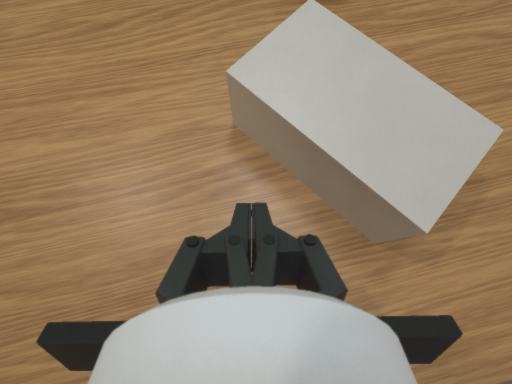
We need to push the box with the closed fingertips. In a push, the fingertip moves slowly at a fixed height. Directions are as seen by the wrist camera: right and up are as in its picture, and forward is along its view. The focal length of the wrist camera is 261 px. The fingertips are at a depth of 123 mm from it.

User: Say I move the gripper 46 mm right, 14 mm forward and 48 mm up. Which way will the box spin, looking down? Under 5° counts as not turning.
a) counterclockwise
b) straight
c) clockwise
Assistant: b
